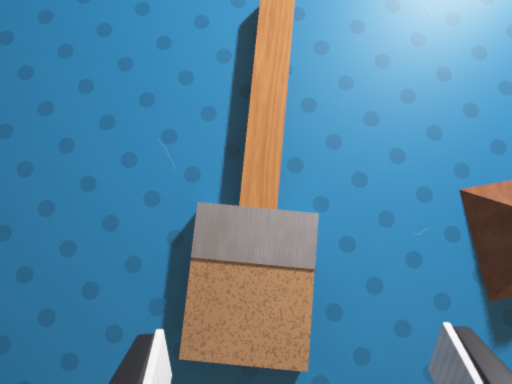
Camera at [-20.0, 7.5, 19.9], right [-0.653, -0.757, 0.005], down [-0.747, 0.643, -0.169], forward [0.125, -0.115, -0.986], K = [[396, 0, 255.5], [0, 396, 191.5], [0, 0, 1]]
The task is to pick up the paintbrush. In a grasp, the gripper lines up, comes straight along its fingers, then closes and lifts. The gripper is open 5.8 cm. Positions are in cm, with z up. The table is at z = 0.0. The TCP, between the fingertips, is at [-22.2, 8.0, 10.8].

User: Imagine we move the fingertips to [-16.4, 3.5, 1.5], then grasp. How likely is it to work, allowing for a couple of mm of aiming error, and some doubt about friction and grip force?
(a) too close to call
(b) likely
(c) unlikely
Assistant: a

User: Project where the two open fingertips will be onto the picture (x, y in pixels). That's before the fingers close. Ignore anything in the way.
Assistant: [208, 148] and [329, 145]

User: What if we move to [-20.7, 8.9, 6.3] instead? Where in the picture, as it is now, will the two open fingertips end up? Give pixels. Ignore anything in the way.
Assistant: [147, 306] and [321, 302]

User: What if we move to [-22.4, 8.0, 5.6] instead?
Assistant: [204, 322] and [371, 318]

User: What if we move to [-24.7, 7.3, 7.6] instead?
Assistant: [264, 381] and [463, 376]
